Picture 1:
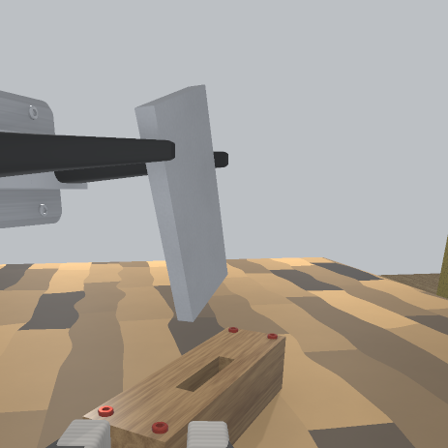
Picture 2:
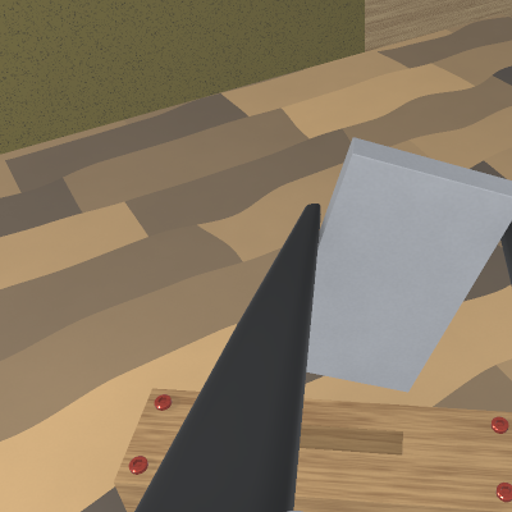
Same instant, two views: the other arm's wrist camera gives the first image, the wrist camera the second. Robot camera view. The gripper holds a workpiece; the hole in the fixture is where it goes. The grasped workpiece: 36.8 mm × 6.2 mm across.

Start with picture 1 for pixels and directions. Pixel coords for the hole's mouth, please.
[207, 372]
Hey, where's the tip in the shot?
[204, 296]
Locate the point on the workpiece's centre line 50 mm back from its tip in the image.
[183, 163]
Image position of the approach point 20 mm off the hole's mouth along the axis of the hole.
[208, 326]
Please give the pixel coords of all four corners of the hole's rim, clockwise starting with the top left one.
[175, 387], [219, 356], [235, 359], [193, 391]
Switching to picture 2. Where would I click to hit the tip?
[343, 370]
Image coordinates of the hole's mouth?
[338, 438]
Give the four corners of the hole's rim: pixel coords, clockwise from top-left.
[278, 422], [403, 431], [402, 455], [272, 445]
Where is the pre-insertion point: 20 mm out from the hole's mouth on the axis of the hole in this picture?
[336, 397]
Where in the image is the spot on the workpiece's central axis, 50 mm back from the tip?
[406, 237]
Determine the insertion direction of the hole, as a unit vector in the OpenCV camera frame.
[0.00, 0.78, 0.63]
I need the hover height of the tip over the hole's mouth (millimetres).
33.0 mm
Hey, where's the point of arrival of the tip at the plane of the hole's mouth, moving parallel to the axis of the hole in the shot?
[346, 440]
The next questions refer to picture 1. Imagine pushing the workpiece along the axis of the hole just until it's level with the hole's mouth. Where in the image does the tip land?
[203, 373]
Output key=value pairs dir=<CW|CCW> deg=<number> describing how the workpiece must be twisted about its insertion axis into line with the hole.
dir=CW deg=5
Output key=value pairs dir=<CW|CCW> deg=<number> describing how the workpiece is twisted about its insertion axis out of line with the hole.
dir=CCW deg=5
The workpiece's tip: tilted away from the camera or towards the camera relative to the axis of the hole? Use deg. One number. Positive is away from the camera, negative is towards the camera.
+16
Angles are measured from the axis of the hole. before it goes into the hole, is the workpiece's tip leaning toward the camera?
no
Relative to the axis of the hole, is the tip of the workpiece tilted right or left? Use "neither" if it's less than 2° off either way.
Right
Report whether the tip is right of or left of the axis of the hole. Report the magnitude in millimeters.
Left, 1.6 mm
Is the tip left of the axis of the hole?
Yes
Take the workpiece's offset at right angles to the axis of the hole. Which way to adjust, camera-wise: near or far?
Far.
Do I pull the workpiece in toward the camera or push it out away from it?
Push it out away from the camera, 1.8 mm.
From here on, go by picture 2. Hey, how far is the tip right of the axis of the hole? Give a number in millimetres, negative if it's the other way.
+2.2
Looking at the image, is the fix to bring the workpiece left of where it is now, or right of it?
The fix is to bring it left.
